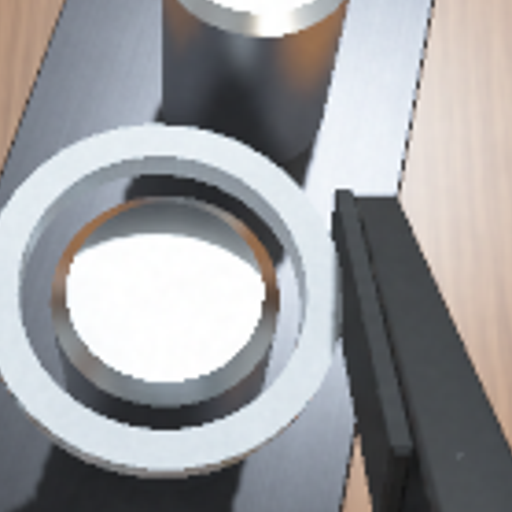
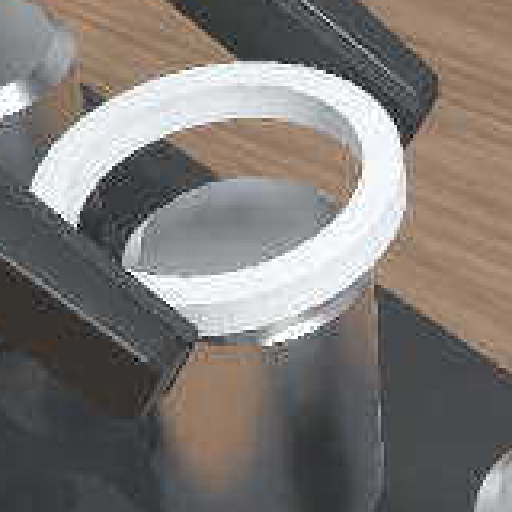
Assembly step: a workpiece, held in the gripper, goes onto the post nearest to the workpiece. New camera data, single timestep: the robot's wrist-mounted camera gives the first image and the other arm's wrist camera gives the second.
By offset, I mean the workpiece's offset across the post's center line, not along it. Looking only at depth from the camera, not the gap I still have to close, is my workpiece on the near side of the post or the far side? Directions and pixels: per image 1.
It's on the near side.

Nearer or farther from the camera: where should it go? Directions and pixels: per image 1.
farther

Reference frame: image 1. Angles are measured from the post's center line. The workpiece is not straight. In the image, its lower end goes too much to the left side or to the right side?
left

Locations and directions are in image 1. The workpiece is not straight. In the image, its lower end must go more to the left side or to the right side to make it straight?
right

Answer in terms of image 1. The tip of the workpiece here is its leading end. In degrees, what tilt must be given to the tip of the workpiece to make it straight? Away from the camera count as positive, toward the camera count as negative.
-5°
